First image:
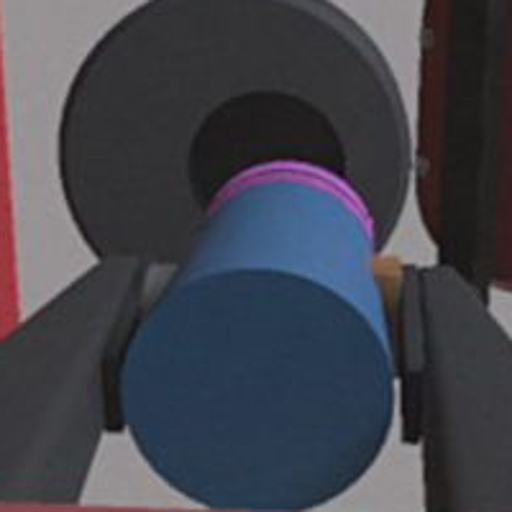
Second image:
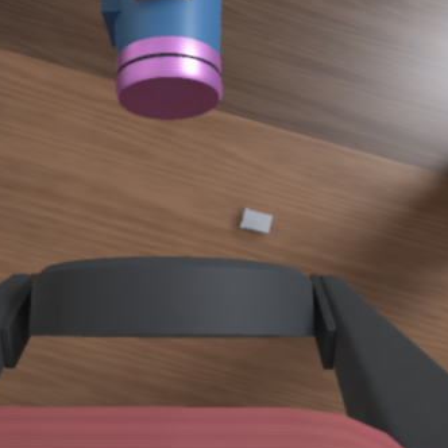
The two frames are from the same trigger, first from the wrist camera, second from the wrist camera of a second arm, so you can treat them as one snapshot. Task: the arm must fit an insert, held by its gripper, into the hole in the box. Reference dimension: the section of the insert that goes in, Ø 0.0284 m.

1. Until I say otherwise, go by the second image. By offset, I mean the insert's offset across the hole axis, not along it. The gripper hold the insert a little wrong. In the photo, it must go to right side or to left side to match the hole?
Right side
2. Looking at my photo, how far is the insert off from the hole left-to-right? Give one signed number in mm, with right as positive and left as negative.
-1 mm
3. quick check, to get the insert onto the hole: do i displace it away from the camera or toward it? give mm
away from the camera, 6 mm
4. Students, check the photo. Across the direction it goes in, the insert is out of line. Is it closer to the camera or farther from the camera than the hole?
Closer
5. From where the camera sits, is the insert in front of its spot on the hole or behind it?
in front
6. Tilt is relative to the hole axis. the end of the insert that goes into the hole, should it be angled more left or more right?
left
